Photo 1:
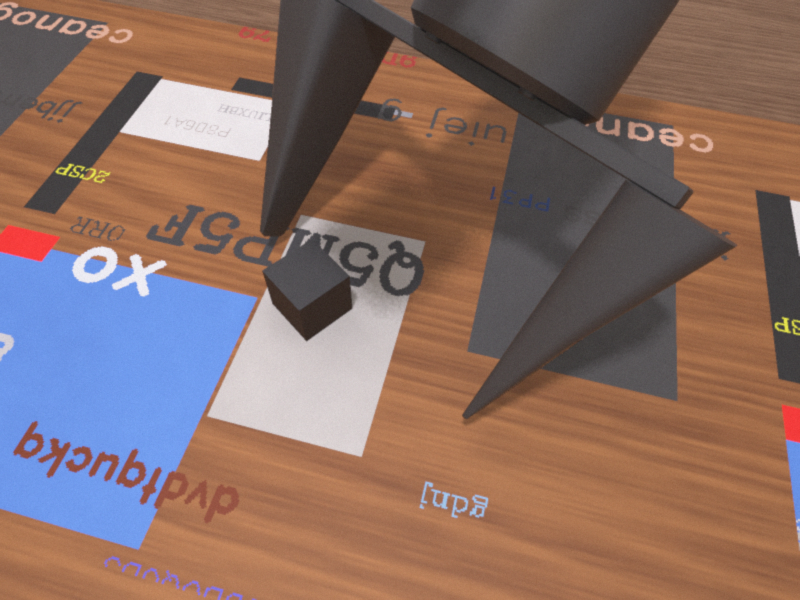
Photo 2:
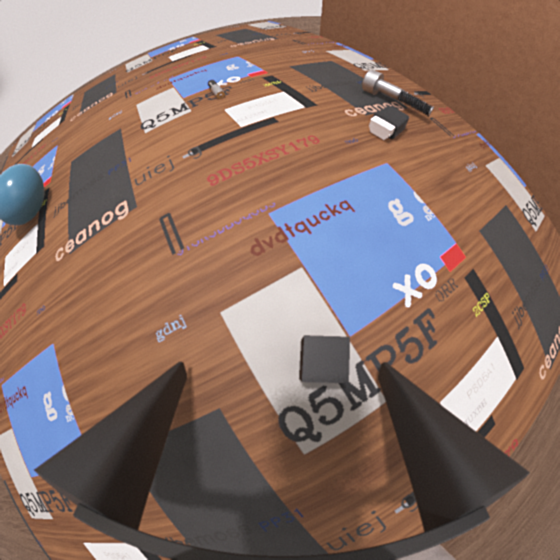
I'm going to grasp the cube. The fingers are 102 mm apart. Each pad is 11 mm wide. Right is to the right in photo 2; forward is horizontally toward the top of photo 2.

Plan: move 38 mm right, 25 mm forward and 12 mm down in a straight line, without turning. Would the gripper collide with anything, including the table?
Yes.
